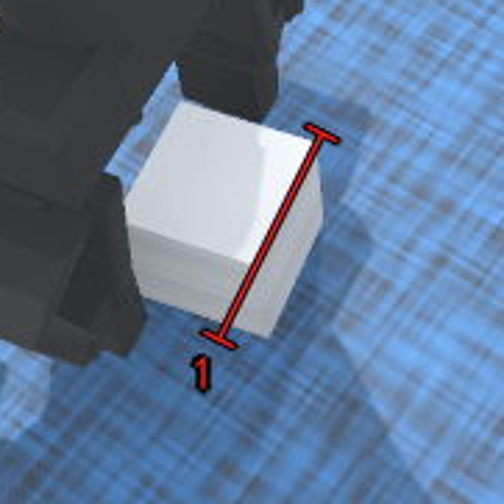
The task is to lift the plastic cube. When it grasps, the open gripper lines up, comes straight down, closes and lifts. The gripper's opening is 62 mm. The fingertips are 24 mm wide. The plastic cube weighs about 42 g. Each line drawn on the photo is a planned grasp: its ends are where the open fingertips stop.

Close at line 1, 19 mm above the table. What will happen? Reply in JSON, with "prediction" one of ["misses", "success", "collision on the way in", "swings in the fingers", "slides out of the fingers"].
{"prediction": "success"}
